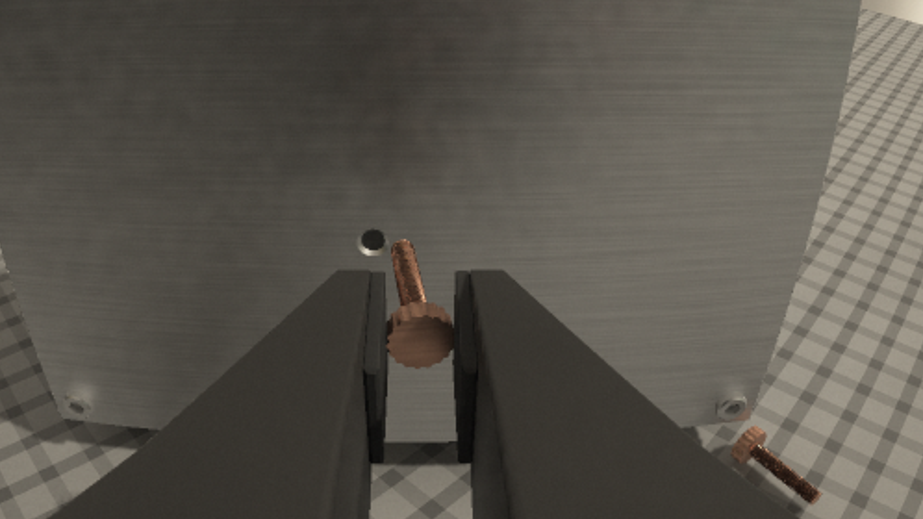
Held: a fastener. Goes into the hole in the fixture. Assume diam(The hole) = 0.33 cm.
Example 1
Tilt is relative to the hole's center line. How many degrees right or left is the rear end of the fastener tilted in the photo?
7° right.
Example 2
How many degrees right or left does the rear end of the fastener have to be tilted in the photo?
7° left.
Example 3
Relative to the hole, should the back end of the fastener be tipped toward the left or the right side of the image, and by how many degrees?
Toward the left side, 7 degrees
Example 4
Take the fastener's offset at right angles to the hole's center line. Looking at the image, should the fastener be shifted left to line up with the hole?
Yes
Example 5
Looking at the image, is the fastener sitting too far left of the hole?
No
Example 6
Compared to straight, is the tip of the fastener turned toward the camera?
No
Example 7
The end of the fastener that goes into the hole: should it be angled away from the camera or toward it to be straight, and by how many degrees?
Toward the camera, 3°
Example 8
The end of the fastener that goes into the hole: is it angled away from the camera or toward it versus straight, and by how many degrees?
Away from the camera, 3°
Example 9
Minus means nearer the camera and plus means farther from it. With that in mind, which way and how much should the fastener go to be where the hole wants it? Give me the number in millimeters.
+4.7 mm
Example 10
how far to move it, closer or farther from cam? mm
farther, 4.7 mm
